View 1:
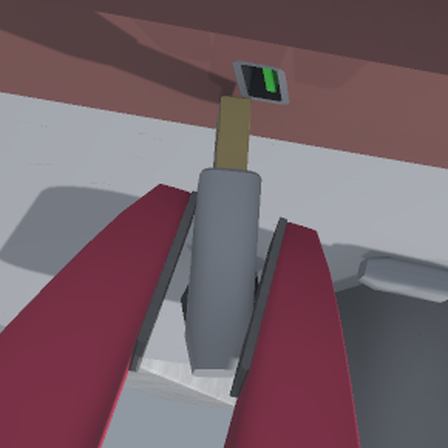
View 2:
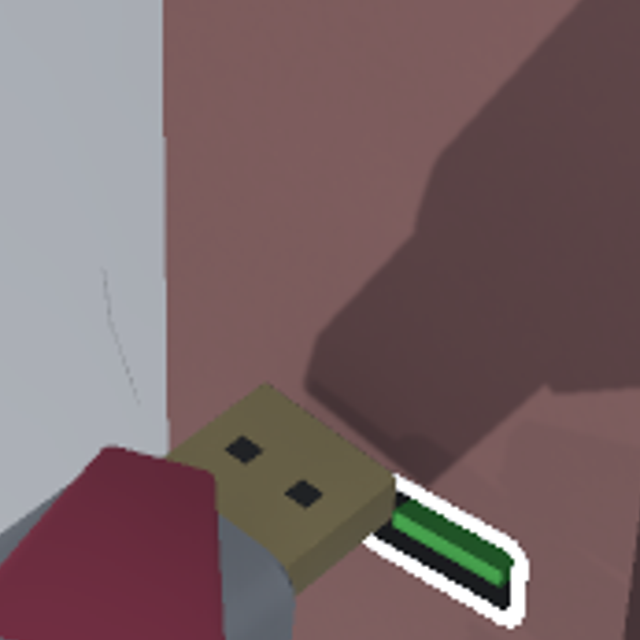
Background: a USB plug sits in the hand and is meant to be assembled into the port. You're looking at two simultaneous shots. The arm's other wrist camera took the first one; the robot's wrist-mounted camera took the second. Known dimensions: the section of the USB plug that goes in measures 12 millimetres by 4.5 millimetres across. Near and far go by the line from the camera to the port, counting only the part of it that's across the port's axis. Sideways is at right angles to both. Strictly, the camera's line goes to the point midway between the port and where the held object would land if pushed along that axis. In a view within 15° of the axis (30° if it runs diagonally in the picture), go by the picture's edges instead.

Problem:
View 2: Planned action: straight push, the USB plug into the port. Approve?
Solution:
No. Swing the USB plug's tail end 5° toward the top of the picture and 6° nearer to the camera, pivoting on its tip. Turn it 10° anticlockwise, as seen from its tail end. Move the USB plug 9.5 mm toward the bottom of the picture and 1.7 mm nearer to the camera. Then slide it straight in.
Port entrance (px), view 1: [262, 83]
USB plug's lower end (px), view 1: [233, 109]
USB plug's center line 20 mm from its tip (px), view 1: [224, 233]
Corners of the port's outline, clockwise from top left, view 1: [240, 63], [276, 70], [282, 101], [248, 96]
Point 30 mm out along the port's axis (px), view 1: [220, 277]
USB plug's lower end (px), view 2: [329, 448]
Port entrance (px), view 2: [439, 543]
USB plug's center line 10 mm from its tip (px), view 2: [226, 529]
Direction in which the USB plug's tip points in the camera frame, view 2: [0.57, -0.55, 0.61]
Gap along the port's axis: 2.0 mm
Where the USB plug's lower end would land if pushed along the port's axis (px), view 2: [349, 436]
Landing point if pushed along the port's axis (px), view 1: [236, 98]
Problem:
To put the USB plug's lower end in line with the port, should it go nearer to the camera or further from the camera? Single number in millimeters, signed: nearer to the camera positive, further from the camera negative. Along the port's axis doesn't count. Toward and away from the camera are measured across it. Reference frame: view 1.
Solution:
9.0
